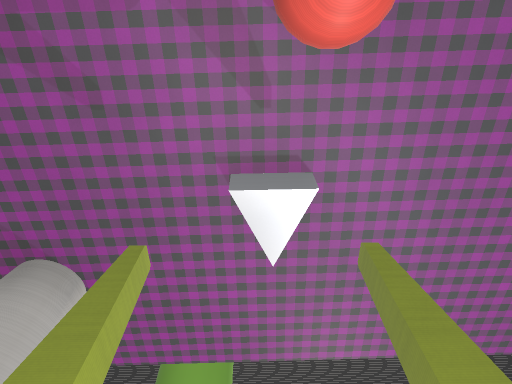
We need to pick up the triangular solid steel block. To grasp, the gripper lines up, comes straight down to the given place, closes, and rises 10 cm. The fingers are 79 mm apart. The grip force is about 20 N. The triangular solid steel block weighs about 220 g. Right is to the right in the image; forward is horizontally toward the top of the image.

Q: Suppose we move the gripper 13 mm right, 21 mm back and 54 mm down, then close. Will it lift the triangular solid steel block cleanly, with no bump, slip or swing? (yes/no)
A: no

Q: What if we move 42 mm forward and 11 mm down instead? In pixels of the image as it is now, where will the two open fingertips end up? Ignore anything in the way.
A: (139, 136) and (367, 134)

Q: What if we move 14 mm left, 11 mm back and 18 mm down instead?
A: (132, 250) and (312, 248)
